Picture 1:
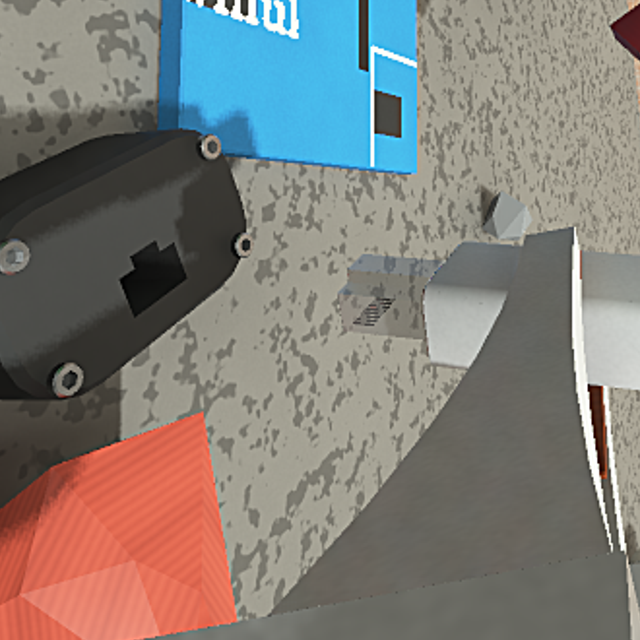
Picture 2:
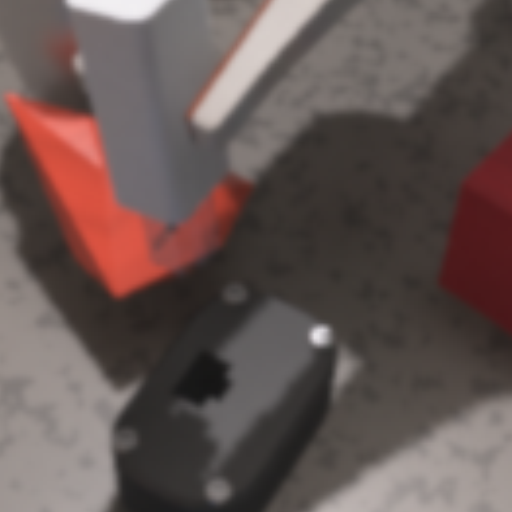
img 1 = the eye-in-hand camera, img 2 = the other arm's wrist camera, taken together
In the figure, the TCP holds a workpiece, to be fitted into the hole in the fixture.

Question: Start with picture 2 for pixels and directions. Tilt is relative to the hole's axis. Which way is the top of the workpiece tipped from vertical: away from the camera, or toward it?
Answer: away
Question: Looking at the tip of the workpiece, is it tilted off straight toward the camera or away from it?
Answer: Toward
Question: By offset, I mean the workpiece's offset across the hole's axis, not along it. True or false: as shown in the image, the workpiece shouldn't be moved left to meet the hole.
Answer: True
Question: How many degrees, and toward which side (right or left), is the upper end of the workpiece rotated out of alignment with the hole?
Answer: 6° to the left
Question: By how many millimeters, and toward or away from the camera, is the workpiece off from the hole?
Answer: 2 mm away from the camera.
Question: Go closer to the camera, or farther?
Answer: Closer.
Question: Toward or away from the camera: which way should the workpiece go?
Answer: Toward the camera
